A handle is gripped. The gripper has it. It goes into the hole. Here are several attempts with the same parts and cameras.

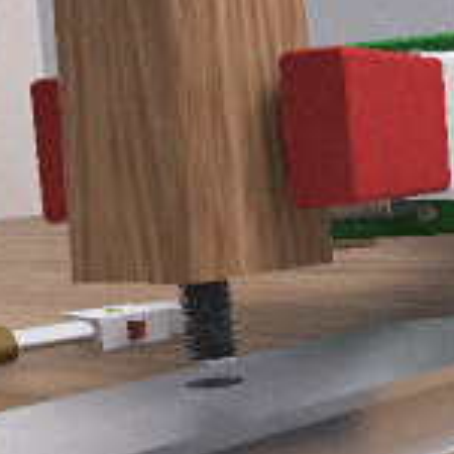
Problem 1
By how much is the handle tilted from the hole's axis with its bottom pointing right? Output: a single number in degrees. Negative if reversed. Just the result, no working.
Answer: 0
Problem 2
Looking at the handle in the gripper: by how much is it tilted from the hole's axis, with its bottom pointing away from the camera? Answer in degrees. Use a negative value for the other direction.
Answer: -1
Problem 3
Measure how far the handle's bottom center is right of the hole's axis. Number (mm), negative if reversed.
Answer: -0.3
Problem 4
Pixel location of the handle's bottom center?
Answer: (211, 359)
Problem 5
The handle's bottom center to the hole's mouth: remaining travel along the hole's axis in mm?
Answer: 3.1 mm

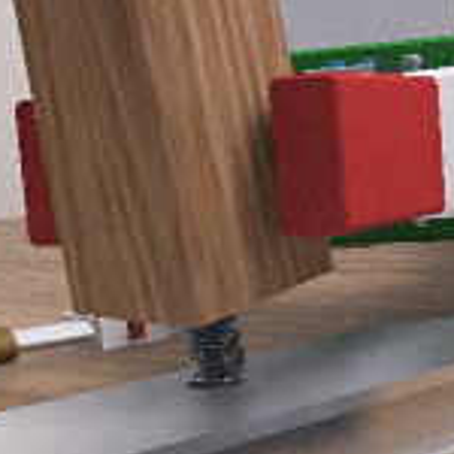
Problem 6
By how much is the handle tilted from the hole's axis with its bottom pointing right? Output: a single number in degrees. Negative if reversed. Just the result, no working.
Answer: 6
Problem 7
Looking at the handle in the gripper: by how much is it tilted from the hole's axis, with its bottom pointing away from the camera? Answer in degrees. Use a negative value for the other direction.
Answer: 8
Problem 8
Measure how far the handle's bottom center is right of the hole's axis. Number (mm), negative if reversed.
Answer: 1.0
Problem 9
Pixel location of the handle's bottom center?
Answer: (221, 374)
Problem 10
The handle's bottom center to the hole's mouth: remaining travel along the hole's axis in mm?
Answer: 0.8 mm

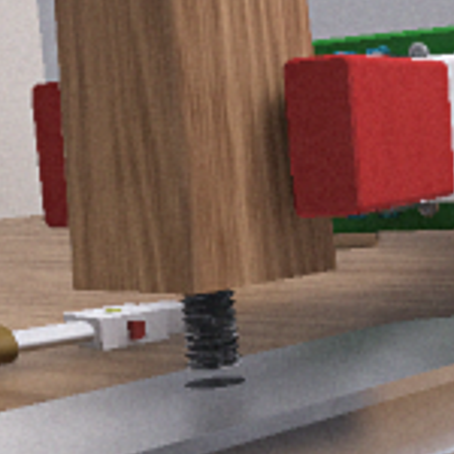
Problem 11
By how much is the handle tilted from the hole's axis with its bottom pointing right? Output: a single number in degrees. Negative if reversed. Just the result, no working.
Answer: 0
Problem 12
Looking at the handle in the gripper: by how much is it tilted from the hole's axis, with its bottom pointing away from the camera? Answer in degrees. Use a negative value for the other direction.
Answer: 0
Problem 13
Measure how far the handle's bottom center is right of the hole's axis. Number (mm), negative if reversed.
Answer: 0.0
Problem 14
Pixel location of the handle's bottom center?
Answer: (213, 367)
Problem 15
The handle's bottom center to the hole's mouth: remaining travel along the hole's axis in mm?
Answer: 2.2 mm

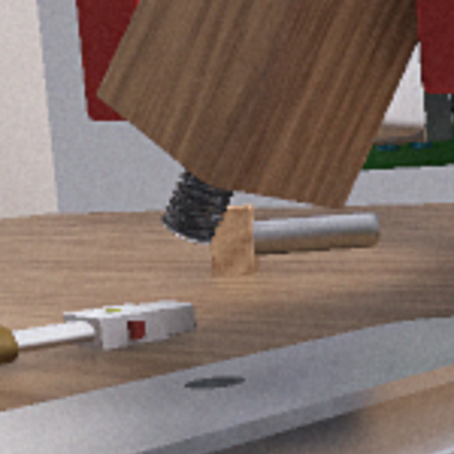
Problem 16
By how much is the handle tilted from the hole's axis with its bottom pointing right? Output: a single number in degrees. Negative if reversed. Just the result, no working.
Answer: -28
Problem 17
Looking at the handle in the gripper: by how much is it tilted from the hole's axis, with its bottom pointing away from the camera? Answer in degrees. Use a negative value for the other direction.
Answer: 16
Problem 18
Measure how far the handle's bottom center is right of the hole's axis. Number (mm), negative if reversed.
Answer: -2.2
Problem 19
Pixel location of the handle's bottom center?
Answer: (185, 231)
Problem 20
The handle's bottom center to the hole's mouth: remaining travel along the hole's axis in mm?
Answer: 21.7 mm

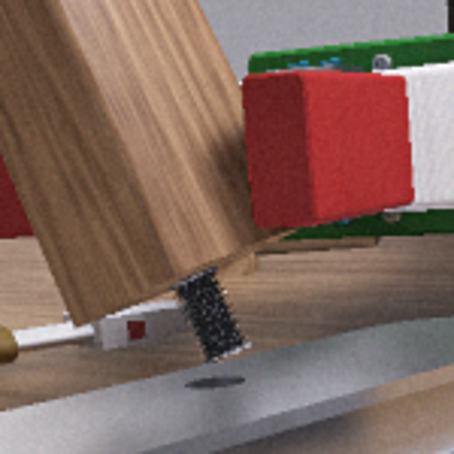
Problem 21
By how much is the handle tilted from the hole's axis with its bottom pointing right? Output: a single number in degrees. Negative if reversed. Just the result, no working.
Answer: 19
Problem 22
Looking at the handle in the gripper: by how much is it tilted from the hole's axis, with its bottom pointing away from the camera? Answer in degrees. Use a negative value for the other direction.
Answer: -9
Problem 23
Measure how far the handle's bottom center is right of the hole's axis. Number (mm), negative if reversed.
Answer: 2.2
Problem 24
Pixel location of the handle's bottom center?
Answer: (228, 355)
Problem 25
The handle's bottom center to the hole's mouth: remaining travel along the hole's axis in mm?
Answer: 3.0 mm

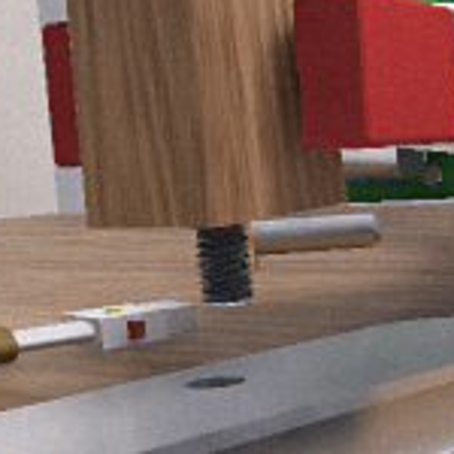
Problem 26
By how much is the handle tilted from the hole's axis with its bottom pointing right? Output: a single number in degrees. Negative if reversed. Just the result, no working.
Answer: 2
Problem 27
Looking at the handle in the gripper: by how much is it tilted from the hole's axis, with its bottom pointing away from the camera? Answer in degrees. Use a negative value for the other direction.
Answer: 2
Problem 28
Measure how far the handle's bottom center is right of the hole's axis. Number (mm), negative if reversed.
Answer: 2.9
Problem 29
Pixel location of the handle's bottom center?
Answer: (228, 302)
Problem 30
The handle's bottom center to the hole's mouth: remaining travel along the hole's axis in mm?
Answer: 10.9 mm
